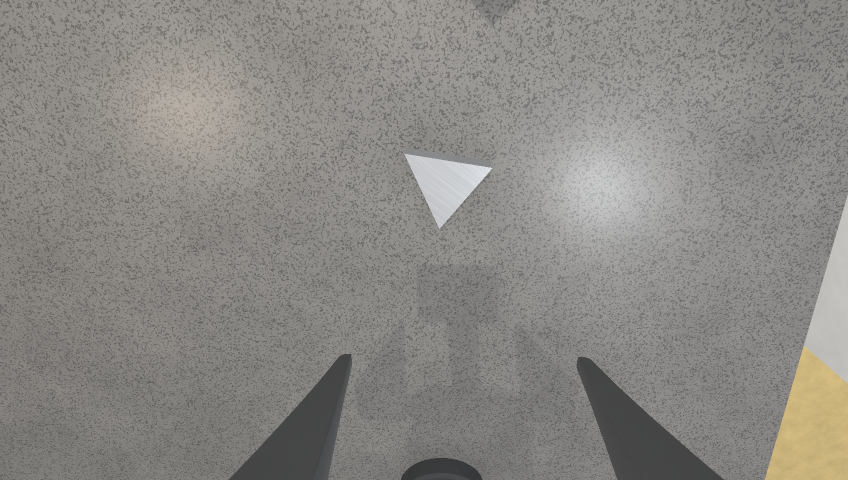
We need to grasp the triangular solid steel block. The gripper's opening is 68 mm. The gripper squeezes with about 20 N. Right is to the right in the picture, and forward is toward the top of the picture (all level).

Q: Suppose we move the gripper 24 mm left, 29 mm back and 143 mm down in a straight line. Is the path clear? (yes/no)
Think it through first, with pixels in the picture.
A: Path of the gripper's tip: [463, 360] to [409, 238]
Height above the table: 200 mm to 57 mm
Nothing is in the way.
Answer: yes
